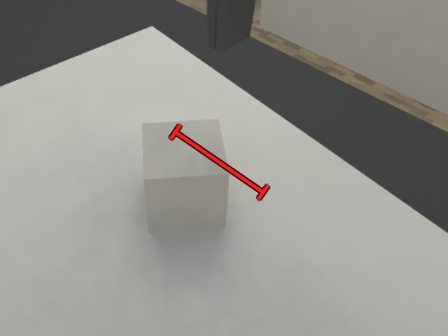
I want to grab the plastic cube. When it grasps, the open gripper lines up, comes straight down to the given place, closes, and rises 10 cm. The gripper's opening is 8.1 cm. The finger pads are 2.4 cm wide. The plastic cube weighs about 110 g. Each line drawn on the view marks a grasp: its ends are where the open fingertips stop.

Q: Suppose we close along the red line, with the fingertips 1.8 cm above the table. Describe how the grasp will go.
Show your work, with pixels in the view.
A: Open fingertips: (175, 132) and (263, 192)
Way in: clear.
The fingers overlap it by 3.2 cm from their tips.
They meet a corner or a slope.
That's too steep for friction to hold.
Answer: It slips out as the fingers close.
